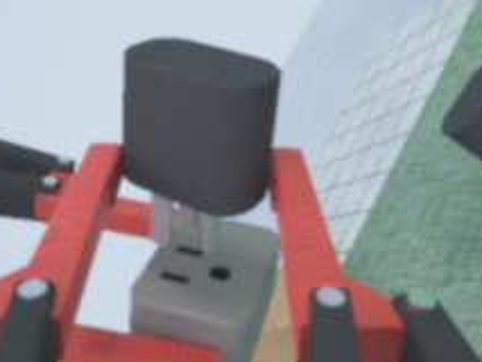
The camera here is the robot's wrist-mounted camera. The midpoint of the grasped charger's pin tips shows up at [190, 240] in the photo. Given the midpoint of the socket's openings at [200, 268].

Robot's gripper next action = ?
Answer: Roll the grasped charger 16° counterclockwise, as seen from its back end. Shift the grasped charger 3.2 mm right and 0.8 mm to the near side. Then push it straight in.
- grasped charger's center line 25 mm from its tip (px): [195, 158]
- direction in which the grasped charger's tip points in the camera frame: [-0.07, 0.90, 0.43]
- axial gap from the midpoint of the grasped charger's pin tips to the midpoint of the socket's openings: 8.4 mm
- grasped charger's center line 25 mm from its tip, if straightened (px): [195, 158]
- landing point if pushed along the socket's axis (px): [188, 265]
